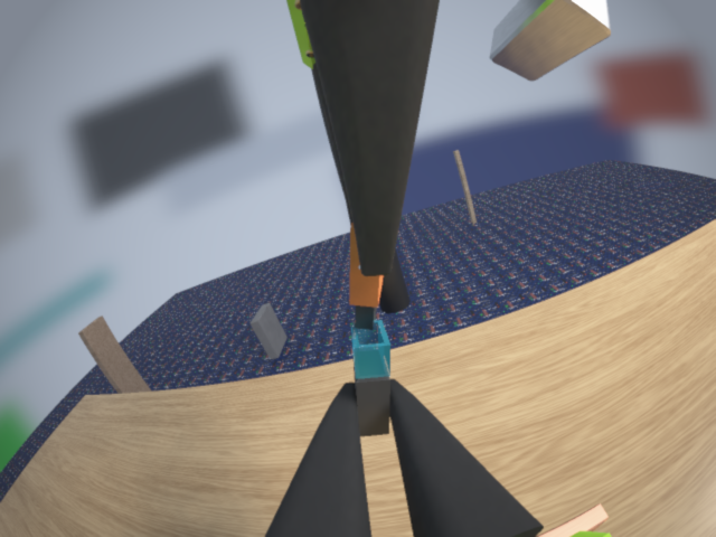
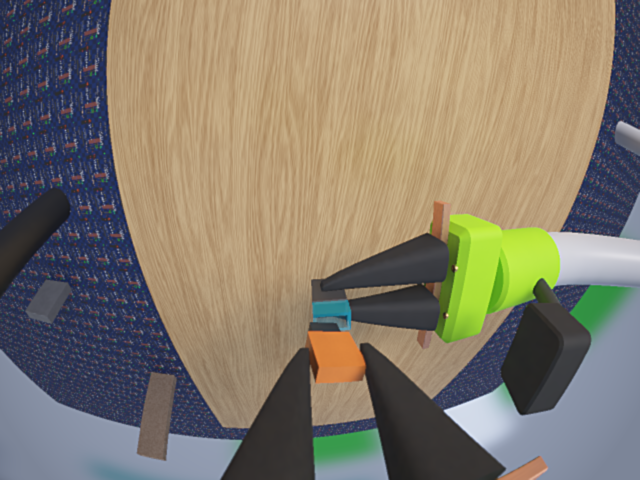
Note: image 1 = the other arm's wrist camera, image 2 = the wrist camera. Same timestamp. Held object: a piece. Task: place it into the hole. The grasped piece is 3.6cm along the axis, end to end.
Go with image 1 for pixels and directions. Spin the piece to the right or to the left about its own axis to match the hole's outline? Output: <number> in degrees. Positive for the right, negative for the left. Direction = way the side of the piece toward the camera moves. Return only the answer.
+13
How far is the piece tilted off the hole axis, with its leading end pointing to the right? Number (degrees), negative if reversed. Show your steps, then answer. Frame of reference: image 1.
Leading end at (366, 318)
10 mm back along its center line: (367, 293)
If it were straight, that would be at (365, 291)
The difference has a component of 1.9 px to the right
At about 2.94 px/mm, that's 1.9 / 2.94 = 0.6 mm
Its tail end leans asin(0.6 / 10) = 3° that way, so its leading end points to the left
Answer: -3
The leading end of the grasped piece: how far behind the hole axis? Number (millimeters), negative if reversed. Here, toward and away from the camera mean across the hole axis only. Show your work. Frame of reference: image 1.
Image 1: leading end at (366, 318), hole at (369, 332)
Image 2: leading end at (322, 327), hole at (332, 322)
Let g be the gap along the axis, d the offset away from image 1's camera, and s the offset to the right in image 1
s ≈ -0.8 mm
In image 1 it looks 5.1 mm out along the axis: 0.89 g + 0.45 d = 5.1
In image 2 it looks -5.4 mm across the axis (right is positive): -0.98 d + 0.2 s = -5.4
Solving: g = 3.0 mm, d = 5.3 mm
Answer: +5.3
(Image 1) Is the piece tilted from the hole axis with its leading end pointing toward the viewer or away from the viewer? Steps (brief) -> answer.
Leading end at (366, 318)
10 mm back along its center line: (367, 293)
If it were straight, that would be at (365, 291)
The difference has a component of 1.5 px toward the viewer
At about 0.97 px/mm, that's 1.5 / 0.97 = 1.5 mm
Its tail end leans asin(1.5 / 10) = 9° that way, so its leading end points away from the viewer
Answer: Away
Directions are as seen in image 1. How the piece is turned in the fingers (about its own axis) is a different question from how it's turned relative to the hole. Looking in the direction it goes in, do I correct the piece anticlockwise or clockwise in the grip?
anticlockwise
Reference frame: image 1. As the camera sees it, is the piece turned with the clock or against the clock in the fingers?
with
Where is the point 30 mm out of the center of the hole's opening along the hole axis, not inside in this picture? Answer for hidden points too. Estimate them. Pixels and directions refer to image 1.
(366, 245)
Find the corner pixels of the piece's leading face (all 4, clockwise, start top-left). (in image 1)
(361, 308), (376, 309), (372, 330), (355, 328)
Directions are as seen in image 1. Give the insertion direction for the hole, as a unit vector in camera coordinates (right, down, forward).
[0.04, 0.97, 0.25]
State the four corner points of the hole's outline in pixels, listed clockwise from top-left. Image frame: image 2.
(316, 317), (347, 315), (347, 327), (317, 329)
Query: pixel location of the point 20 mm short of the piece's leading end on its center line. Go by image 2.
(331, 350)
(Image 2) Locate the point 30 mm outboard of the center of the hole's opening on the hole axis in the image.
(338, 362)
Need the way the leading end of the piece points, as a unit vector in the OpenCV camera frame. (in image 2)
[-0.21, -0.24, 0.95]
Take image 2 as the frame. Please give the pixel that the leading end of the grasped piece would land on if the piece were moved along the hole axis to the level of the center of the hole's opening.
(321, 323)
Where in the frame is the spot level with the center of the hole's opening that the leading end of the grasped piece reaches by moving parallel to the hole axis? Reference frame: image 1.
(366, 326)
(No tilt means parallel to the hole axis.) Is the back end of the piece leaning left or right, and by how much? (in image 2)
Right, 9°
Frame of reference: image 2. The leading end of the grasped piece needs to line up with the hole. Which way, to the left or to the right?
Right
